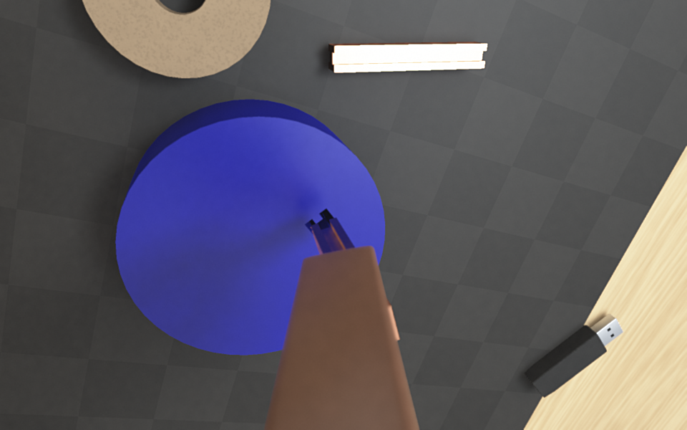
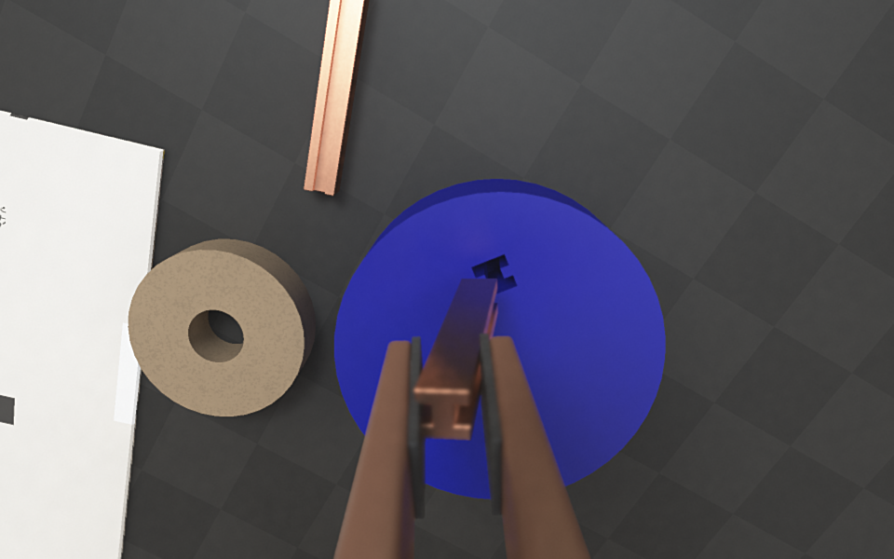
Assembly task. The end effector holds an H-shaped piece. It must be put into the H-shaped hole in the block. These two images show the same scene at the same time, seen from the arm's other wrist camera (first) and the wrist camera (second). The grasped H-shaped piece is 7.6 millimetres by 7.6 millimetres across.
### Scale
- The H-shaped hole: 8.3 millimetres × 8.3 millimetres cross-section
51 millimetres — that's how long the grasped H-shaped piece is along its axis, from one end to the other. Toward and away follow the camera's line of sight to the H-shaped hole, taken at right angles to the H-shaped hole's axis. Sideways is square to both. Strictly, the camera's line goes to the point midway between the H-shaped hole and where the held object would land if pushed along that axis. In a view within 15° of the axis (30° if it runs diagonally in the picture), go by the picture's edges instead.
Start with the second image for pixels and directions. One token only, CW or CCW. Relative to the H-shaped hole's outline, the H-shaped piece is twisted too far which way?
CW
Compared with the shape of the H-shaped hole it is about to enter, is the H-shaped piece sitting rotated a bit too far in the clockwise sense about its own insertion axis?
Yes
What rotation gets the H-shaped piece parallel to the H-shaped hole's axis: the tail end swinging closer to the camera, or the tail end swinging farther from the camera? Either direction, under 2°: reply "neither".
neither
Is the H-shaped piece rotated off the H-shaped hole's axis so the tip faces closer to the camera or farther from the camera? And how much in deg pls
1.1° closer
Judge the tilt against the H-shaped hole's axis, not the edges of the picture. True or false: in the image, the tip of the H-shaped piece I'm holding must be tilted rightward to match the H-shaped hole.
False
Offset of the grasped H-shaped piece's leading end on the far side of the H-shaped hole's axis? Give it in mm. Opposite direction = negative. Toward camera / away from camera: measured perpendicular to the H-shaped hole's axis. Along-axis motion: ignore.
+0.5
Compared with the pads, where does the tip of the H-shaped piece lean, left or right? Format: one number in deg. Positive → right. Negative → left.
+9.4
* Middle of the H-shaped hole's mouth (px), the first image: (323, 225)
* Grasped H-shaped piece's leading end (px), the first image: (326, 233)
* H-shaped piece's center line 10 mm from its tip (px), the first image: (333, 246)
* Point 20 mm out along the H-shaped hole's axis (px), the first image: (339, 257)
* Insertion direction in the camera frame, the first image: [-0.26, -0.40, 0.88]
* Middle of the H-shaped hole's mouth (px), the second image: (494, 276)
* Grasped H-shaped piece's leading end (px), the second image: (479, 295)
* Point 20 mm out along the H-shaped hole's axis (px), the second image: (497, 303)
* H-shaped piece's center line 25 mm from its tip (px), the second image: (465, 341)
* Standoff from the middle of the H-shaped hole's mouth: 11.7 mm
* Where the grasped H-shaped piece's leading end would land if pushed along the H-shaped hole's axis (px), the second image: (479, 280)
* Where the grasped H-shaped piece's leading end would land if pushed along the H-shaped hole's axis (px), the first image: (318, 216)
